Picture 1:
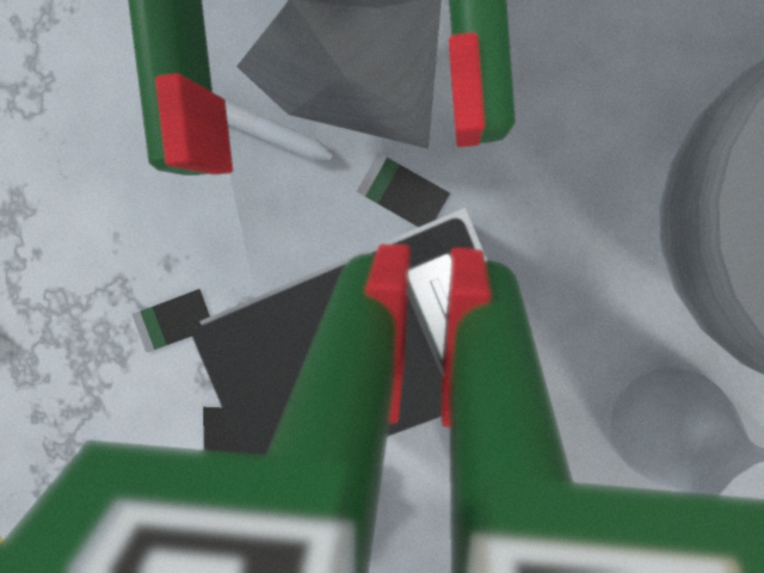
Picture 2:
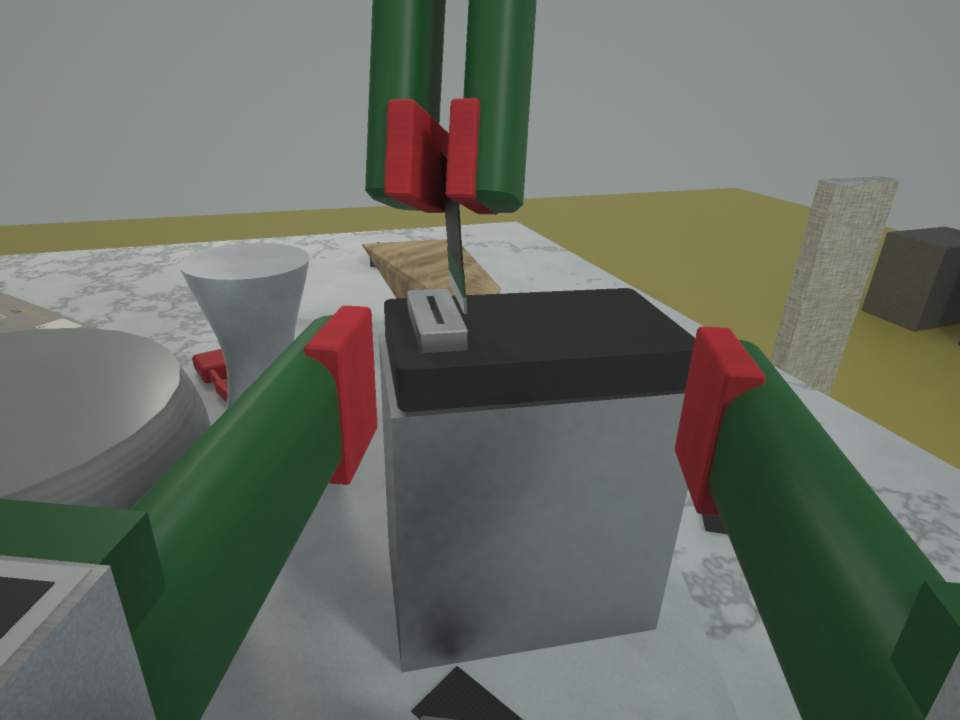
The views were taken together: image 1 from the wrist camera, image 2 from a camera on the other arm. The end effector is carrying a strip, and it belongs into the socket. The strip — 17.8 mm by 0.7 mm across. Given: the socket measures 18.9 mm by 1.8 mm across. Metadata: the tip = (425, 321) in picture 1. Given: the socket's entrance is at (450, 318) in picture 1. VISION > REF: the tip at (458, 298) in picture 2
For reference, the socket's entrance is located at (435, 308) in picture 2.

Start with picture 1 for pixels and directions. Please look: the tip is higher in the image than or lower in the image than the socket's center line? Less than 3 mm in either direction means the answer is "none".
none

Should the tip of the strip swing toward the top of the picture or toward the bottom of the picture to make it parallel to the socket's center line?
up

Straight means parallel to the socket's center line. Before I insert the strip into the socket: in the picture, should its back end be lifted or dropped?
Dropped

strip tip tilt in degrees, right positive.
-4

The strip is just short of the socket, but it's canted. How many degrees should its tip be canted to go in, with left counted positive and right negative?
-4°

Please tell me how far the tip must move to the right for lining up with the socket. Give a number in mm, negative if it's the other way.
5.5

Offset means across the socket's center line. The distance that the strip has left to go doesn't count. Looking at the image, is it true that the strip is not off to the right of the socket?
Yes

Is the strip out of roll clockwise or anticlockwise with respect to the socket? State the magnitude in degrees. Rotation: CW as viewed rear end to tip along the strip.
anticlockwise, 1°

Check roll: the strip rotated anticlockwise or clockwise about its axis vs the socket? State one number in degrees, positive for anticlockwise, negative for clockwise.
1

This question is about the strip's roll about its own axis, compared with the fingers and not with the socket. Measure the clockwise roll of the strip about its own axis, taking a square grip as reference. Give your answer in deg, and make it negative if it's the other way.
-27
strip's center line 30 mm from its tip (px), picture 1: (424, 328)
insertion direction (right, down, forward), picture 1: [0.14, -0.07, 0.99]
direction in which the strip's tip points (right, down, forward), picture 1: [0.08, 0.02, 1.00]
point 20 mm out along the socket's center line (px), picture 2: (435, 227)
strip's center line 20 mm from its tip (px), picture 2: (452, 216)
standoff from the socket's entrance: 3.1 mm
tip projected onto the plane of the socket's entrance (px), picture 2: (458, 310)
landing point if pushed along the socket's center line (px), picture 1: (425, 319)

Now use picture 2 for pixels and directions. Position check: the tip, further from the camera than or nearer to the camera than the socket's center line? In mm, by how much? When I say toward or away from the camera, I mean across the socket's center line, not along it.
nearer, 0.9 mm
